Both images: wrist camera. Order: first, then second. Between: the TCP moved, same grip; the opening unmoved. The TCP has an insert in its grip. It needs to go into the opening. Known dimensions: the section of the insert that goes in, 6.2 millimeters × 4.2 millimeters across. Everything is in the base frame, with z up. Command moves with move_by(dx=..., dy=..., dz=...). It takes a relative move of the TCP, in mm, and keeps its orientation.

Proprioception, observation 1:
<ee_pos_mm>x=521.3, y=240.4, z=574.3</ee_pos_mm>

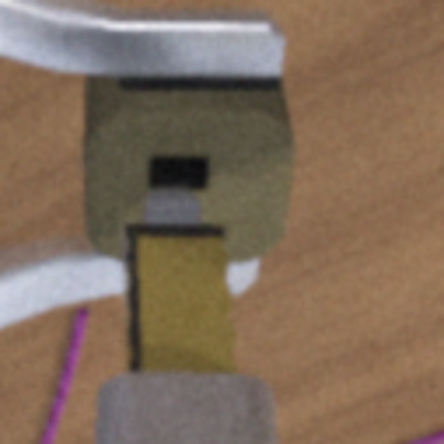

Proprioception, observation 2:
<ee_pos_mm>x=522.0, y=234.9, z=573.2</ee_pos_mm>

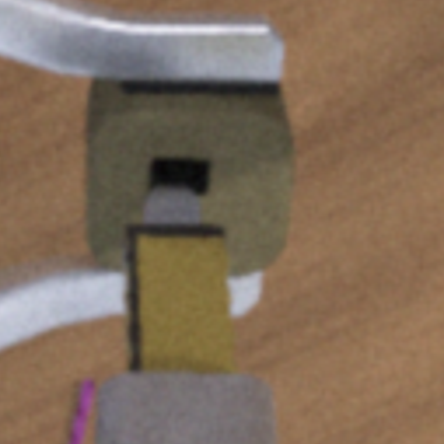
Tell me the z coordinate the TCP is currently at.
573.2 mm

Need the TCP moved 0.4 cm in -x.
move_by(dx=-4.0, dy=0.0, dz=0.0)

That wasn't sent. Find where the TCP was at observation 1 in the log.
x=521.3, y=240.4, z=574.3
